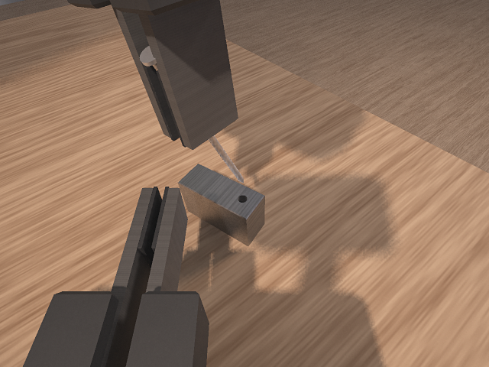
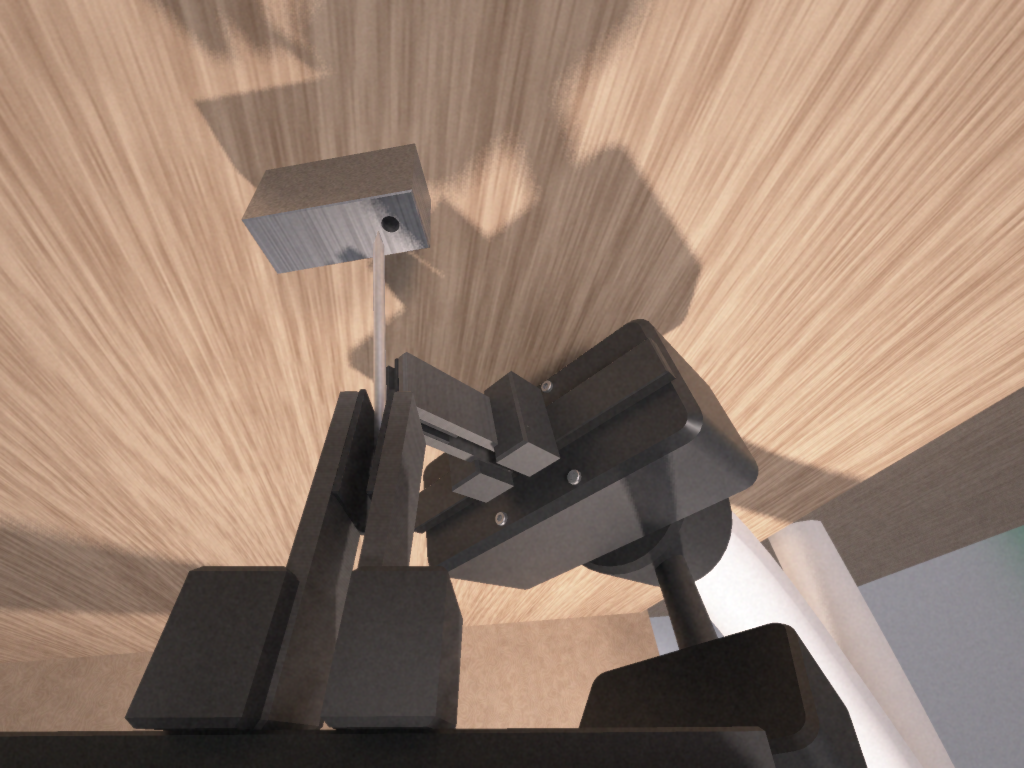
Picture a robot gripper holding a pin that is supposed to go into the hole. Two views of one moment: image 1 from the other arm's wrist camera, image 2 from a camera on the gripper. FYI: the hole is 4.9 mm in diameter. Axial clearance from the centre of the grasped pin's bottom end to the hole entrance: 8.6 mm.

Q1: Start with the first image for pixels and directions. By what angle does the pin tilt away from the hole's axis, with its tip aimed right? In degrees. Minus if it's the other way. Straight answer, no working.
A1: 15

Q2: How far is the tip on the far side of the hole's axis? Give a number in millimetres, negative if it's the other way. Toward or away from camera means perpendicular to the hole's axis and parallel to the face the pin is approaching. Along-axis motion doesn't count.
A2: 3.6

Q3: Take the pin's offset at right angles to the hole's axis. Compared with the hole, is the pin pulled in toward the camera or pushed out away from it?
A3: Pushed out

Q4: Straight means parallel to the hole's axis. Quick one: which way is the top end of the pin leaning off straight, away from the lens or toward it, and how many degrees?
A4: Toward the lens, 15°

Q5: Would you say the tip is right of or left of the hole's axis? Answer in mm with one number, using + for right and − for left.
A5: 1.1
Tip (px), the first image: [243, 182]
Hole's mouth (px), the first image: [242, 198]
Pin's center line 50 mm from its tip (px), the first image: [199, 121]
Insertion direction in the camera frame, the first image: [0.05, 0.65, 0.76]
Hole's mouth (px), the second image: [390, 224]
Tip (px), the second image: [378, 231]
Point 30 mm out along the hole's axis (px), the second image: [382, 295]
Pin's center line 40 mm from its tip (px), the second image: [379, 379]
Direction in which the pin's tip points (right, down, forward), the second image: [-0.10, -0.95, 0.30]
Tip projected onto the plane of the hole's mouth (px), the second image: [381, 213]
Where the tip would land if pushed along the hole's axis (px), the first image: [244, 193]
